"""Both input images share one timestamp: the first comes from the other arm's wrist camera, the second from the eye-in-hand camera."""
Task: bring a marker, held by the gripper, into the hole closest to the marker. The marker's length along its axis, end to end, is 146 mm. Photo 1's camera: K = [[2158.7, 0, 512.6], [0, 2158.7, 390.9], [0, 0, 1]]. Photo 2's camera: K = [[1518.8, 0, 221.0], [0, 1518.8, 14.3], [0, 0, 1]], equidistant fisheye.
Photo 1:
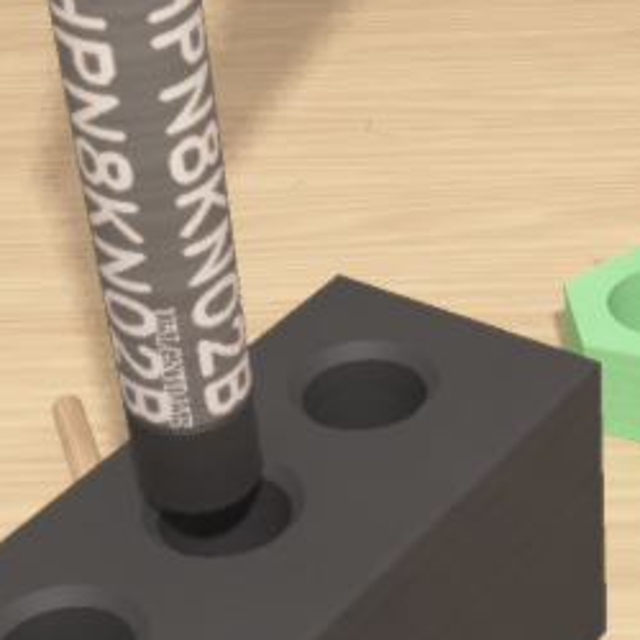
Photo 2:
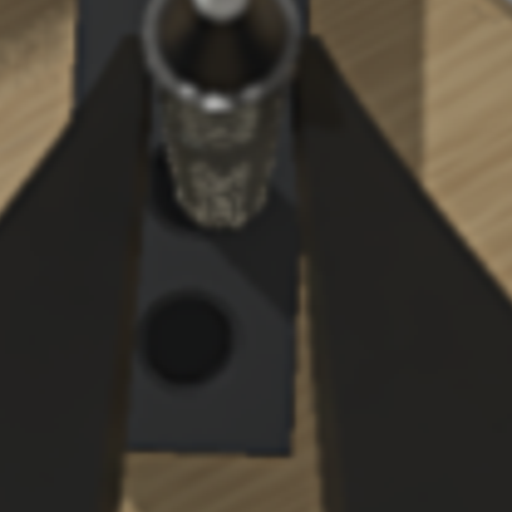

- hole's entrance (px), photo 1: (223, 504)
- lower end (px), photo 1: (201, 474)
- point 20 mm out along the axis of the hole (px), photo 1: (202, 368)
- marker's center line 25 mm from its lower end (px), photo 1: (175, 315)
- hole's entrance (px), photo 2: (196, 185)
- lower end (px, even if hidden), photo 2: (221, 193)
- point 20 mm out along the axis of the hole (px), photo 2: (203, 178)
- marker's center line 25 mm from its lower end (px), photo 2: (221, 174)
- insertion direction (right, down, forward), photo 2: [-0.07, 0.17, 0.98]
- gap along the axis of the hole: 1.8 mm
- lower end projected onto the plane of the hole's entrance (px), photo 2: (220, 194)
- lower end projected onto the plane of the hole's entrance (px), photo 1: (203, 486)

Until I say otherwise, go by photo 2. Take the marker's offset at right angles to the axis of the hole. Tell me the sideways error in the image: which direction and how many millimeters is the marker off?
Right, 4.3 mm

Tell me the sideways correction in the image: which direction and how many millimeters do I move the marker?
Left, 4.3 mm

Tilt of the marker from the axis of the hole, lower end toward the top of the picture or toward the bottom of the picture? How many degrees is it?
4 deg down

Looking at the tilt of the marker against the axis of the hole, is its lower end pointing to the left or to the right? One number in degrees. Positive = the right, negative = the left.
4

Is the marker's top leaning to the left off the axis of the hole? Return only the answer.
yes

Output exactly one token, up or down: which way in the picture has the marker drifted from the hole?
down

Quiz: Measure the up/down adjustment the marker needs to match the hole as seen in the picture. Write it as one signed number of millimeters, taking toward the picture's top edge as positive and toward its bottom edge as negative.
+1.6 mm
